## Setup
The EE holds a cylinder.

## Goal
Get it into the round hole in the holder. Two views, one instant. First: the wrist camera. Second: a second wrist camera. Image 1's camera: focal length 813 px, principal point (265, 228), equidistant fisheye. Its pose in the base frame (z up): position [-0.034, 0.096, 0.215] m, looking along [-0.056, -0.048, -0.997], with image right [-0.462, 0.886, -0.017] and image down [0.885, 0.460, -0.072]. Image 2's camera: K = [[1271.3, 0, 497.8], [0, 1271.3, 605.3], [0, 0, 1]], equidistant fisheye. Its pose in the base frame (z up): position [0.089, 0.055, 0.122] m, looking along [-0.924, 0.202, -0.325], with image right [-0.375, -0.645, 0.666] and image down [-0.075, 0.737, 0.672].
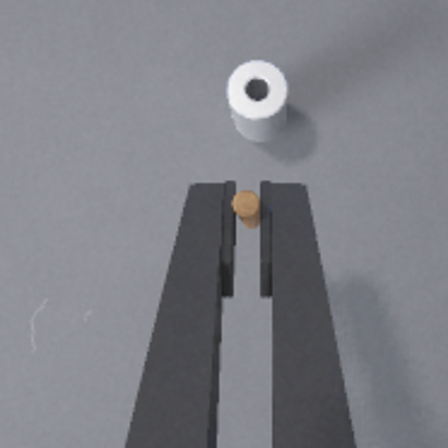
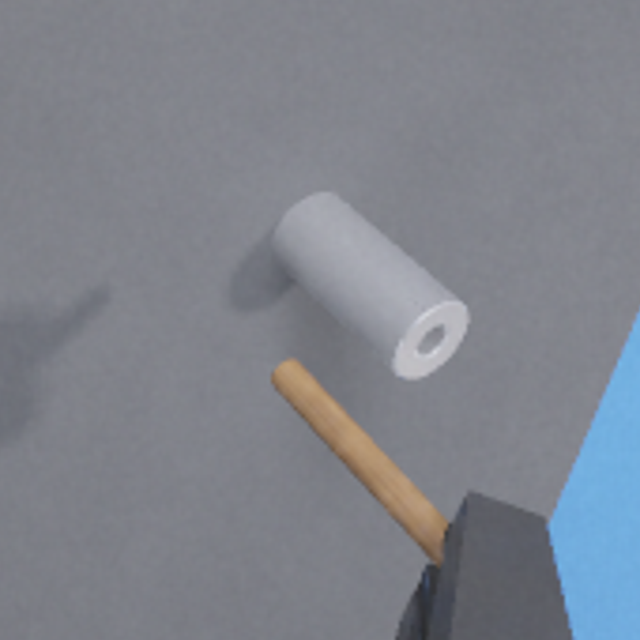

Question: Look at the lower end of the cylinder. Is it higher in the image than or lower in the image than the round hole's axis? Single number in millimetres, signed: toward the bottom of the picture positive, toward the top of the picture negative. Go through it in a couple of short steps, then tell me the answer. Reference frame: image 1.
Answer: Tip at (251, 218), round hole at (257, 88)
Gap along the axis ≈ 1.4 mm
Pushed straight in, it lands at (252, 219)
Its miss has a component of 130.8 px toward the bottom of the picture
Scale that way ≈ 4.29 px/mm
Offset = 130.8 / 4.29 = 30.5 mm
Answer: 30.5

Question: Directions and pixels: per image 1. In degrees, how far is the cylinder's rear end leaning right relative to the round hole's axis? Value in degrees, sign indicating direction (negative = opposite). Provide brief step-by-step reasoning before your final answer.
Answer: Tip at (251, 218)
50 mm back along its center line: (246, 203)
If it were straight, that would be at (241, 193)
The difference has a component of 5.1 px right
At about 6.06 px/mm, that's 5.1 / 6.06 = 0.8 mm
Its rear end leans asin(0.8 / 50) = 1° that way, so its tip points left
Answer: 1

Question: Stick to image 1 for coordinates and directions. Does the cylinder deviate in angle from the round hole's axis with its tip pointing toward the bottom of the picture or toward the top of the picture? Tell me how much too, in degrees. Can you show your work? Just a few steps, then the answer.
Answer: Tip at (251, 218)
50 mm back along its center line: (246, 203)
If it were straight, that would be at (241, 193)
The difference has a component of 10.3 px toward the bottom of the picture
At about 6.03 px/mm, that's 10.3 / 6.03 = 1.7 mm
Its rear end leans asin(1.7 / 50) = 2° that way, so its tip points toward the top of the picture
Answer: up, 2°

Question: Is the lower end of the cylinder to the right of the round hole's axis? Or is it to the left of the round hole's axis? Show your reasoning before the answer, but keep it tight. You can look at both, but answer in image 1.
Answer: Tip at (251, 218), round hole at (257, 88)
Gap along the axis ≈ 1.4 mm
Pushed straight in, it lands at (252, 219)
Its miss has a component of 5.0 px left
Scale that way ≈ 4.35 px/mm
Offset = 5.0 / 4.35 = 1.1 mm
Answer: left
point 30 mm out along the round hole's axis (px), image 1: (253, 52)
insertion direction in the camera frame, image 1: [0.02, 0.07, 1.00]
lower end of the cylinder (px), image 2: (284, 371)
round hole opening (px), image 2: (433, 342)
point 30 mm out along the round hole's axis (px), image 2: (575, 472)
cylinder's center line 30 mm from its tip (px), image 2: (428, 528)
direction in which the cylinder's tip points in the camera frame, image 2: [-0.64, -0.69, 0.34]
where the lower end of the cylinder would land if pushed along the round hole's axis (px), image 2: (277, 365)

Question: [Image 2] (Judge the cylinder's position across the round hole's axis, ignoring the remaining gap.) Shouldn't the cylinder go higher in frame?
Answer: Yes

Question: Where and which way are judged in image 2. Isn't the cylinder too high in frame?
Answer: No

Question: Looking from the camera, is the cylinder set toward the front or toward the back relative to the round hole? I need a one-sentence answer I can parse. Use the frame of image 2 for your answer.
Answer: It is set toward the front.

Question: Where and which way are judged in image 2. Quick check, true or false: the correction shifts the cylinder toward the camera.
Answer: False

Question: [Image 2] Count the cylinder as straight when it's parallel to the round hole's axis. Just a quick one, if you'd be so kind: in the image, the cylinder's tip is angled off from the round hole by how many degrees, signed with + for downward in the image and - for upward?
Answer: -2°

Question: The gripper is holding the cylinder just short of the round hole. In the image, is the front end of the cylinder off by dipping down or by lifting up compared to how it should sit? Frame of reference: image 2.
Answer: up
